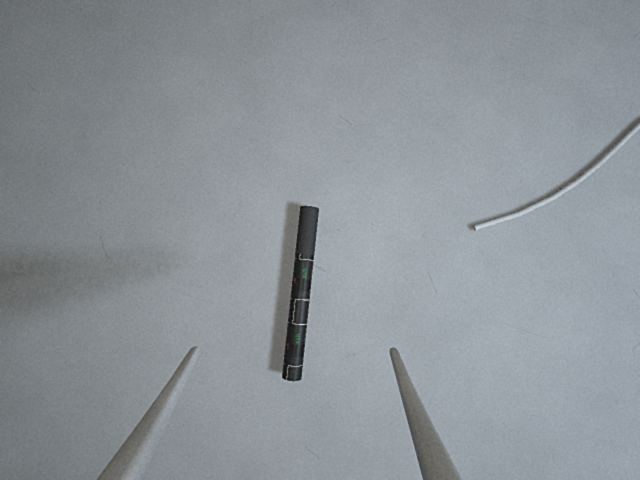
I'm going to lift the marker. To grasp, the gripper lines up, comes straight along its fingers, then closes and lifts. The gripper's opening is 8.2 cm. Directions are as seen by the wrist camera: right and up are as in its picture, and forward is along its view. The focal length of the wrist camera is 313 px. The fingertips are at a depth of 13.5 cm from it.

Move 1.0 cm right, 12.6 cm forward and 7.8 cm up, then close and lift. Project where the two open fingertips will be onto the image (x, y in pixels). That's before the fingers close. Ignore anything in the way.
[270, 203] and [368, 203]

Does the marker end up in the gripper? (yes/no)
no

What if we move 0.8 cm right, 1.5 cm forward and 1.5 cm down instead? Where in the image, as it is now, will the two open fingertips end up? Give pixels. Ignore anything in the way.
[228, 368] and [399, 369]

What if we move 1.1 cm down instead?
[199, 374] and [389, 375]

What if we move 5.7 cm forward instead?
[235, 316] and [368, 317]

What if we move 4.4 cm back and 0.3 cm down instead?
[141, 413] and [423, 415]
